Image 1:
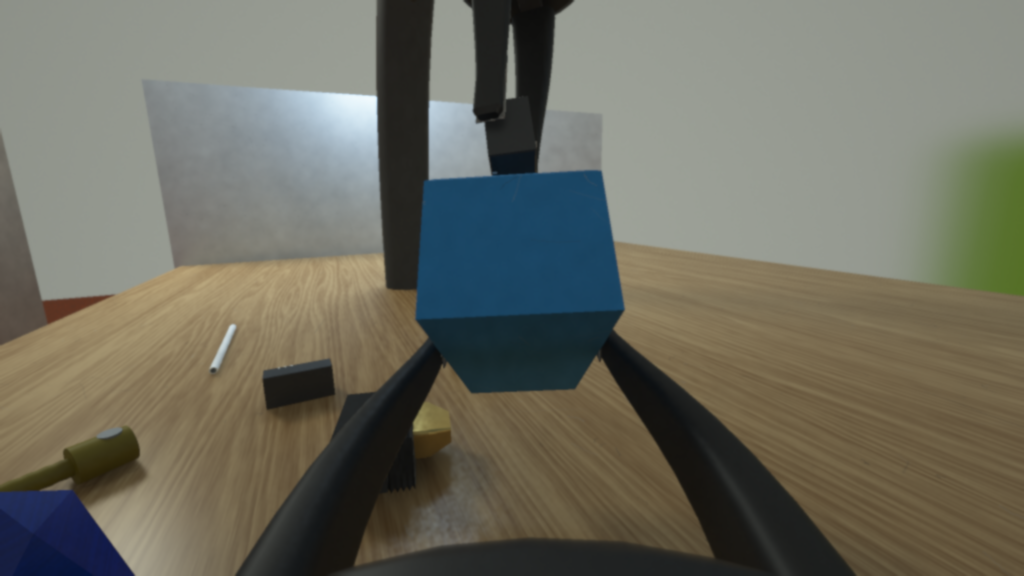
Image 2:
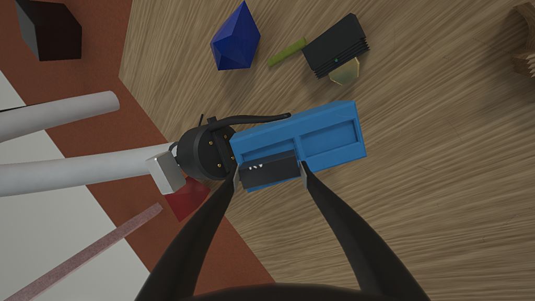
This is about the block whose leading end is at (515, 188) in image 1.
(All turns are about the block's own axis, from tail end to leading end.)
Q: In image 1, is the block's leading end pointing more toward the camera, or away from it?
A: Toward
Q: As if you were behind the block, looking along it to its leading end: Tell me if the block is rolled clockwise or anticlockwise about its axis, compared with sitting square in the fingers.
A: Anticlockwise
